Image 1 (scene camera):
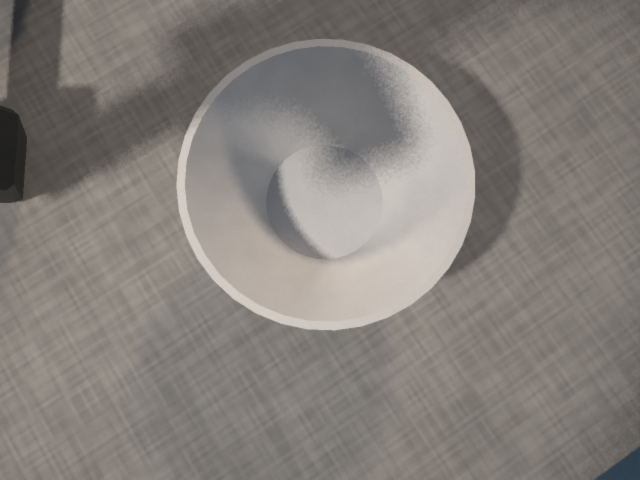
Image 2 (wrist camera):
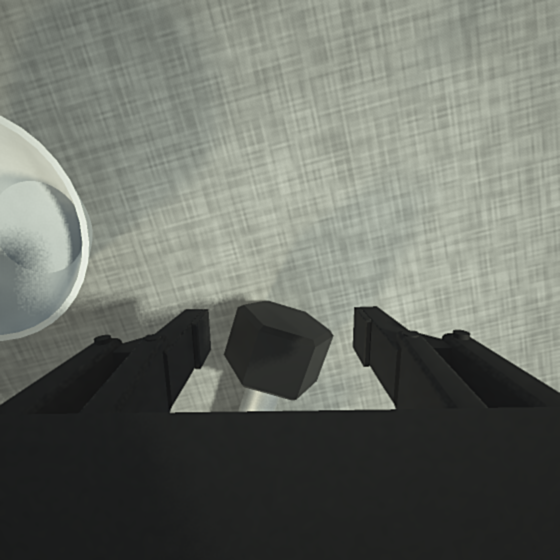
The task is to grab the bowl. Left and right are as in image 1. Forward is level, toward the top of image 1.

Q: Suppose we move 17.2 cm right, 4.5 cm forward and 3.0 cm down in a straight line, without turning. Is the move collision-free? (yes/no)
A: yes
